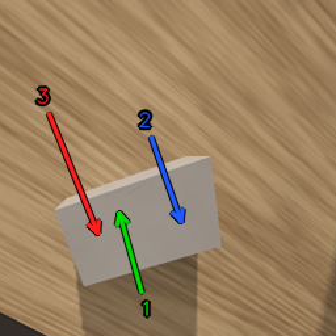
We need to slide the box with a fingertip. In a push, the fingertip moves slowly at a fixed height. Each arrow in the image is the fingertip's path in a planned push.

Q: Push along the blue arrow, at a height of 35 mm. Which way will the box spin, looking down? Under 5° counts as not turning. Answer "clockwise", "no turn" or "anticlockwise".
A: clockwise
